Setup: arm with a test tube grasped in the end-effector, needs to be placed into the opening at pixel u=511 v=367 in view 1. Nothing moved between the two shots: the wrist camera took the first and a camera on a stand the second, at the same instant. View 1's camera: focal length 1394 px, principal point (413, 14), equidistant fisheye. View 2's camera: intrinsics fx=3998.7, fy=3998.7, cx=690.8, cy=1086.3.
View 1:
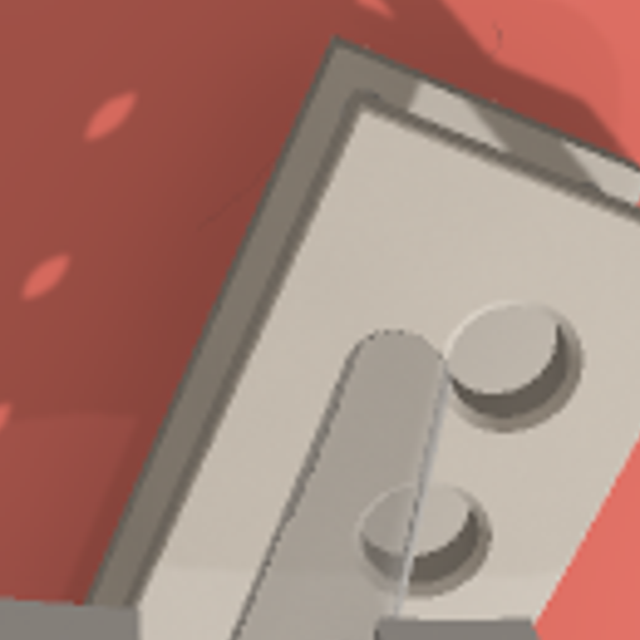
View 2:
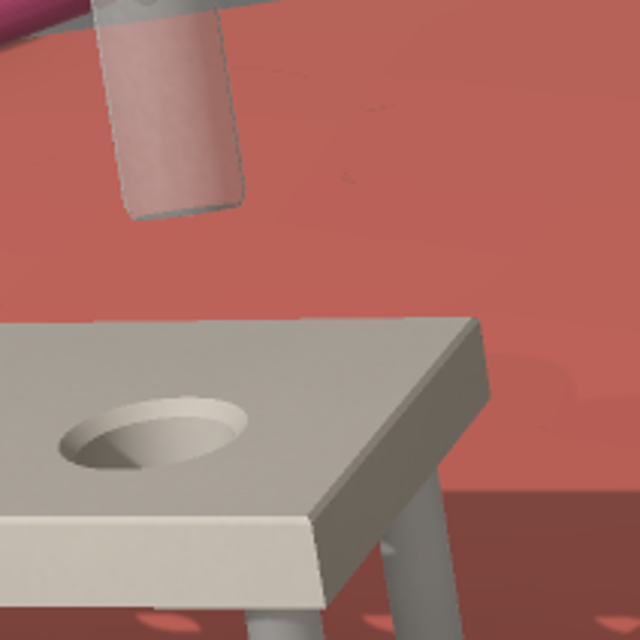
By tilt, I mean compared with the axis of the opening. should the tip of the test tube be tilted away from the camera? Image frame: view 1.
no

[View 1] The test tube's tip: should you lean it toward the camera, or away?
toward

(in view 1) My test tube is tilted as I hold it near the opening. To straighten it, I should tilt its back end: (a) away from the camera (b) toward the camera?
a

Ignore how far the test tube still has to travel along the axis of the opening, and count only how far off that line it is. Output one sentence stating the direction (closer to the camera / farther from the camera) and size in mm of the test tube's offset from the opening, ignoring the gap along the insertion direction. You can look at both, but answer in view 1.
The test tube is 8.5 mm closer to the camera.

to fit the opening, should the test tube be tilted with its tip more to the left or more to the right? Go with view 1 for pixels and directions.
left

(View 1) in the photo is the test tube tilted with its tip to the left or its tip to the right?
right

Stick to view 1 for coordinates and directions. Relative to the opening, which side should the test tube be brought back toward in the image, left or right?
Right

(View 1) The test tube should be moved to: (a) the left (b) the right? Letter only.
b

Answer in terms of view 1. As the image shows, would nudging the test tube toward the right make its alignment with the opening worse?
No
